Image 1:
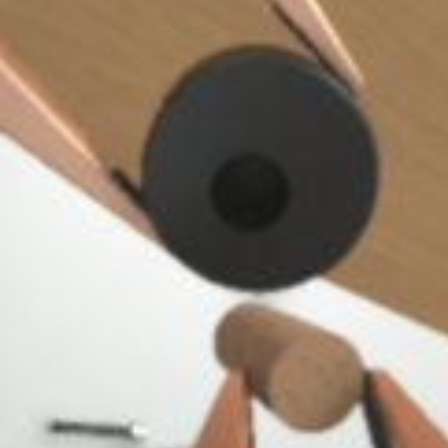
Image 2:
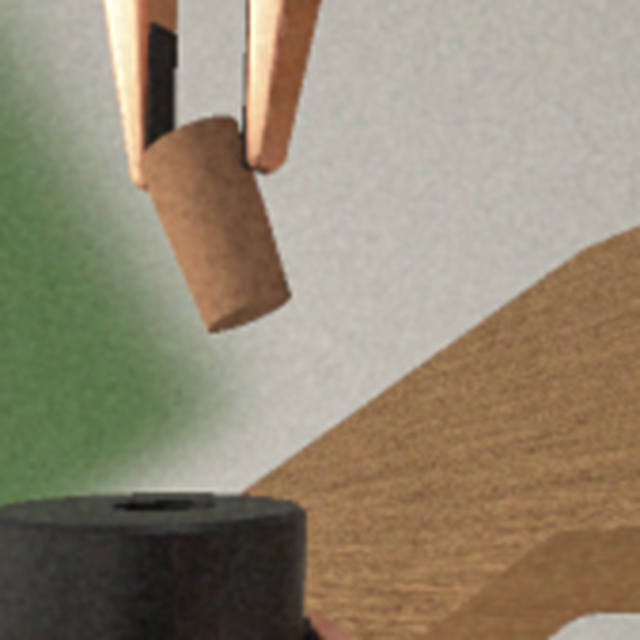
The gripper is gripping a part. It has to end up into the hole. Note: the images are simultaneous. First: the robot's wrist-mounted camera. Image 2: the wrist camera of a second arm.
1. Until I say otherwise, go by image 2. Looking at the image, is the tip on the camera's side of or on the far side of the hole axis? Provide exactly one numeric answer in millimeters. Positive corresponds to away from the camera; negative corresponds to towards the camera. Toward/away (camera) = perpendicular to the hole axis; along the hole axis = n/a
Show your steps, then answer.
Tip at [249, 313], hole at [164, 505]
Gap along the axis ≈ 29.1 mm
Pushed straight in, it lands at [248, 494]
Its miss has a component of 10.0 px away from the camera
Scale that way ≈ 0.6 px/mm
Offset = 10.0 / 0.6 = 16.7 mm
Answer: 16.7

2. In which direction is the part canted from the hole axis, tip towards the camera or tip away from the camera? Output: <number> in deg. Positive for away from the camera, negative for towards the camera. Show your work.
If it were straight, the part would be seen about 94° from end-on
It's seen about 102° from end-on
Its back end leans 102 - 94 = 8° away from the camera, so its tip points towards the camera
Answer: -8

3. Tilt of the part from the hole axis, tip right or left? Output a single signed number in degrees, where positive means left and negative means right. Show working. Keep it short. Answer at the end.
Tip at [249, 313]
20 mm back along its center line: [207, 198]
If it were straight, that would be at [249, 183]
The difference has a component of 42.2 px left
At about 6.35 px/mm, that's 42.2 / 6.35 = 6.6 mm
Its back end leans asin(6.6 / 20) = 19° that way, so its tip points right
Answer: -19

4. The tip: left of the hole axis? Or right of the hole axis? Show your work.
Tip at [249, 313], hole at [164, 505]
Gap along the axis ≈ 29.1 mm
Pushed straight in, it lands at [248, 494]
Its miss has a component of 84.1 px right
Scale that way ≈ 6.34 px/mm
Offset = 84.1 / 6.34 = 13.3 mm
Answer: right
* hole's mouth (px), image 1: [249, 192]
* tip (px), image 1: [248, 339]
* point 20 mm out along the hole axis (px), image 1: [252, 214]
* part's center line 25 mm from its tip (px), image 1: [306, 376]
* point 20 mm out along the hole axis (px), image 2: [162, 371]
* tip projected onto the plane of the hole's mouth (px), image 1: [244, 293]
